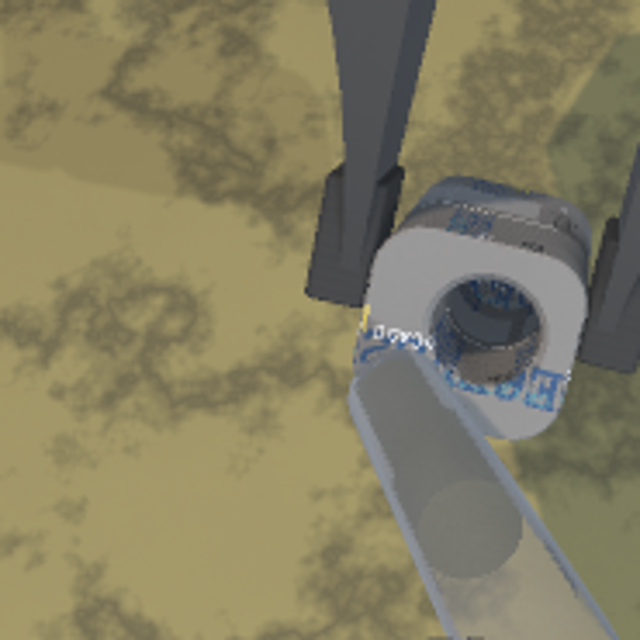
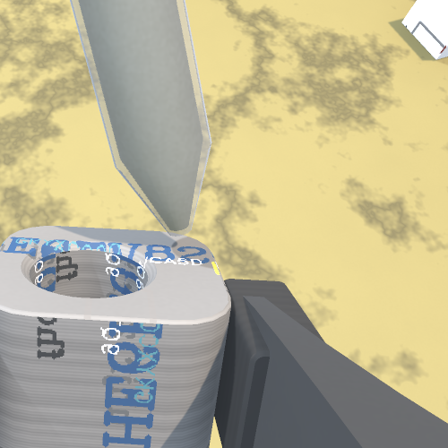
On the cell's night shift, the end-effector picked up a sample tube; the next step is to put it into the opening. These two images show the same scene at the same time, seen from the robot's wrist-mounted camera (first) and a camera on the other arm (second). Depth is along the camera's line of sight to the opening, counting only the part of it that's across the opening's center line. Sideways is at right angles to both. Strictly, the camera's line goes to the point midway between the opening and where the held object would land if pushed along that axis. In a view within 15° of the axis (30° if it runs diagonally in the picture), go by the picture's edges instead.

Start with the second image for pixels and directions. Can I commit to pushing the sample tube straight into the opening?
Not yet. Tilt the sample tube's tail end 17.4° to the right and 4.7° away from the viewer, pivoting on its leading end. Move the sample tube 13.5 mm to the left and 9.6 mm toward the viewer. Then slide it straight in.
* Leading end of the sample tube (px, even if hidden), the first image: (383, 371)
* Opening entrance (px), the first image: (484, 334)
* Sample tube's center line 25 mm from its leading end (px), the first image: (411, 422)
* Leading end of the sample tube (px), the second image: (179, 230)
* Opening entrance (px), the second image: (89, 266)
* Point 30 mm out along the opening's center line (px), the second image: (97, 51)
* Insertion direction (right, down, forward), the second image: [-0.04, 0.93, 0.38]
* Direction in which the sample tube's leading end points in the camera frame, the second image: [0.27, 0.87, 0.40]
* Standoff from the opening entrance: 3.0 mm
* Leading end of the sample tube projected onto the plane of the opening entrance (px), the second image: (178, 248)
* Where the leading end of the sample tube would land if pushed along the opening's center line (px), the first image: (386, 365)

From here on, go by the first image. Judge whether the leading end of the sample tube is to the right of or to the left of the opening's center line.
Left

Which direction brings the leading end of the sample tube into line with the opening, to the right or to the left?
Right

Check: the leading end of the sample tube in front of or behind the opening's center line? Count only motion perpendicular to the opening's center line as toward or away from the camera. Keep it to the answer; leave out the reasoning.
Behind

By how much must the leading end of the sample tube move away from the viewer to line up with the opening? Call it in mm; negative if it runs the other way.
-11.3
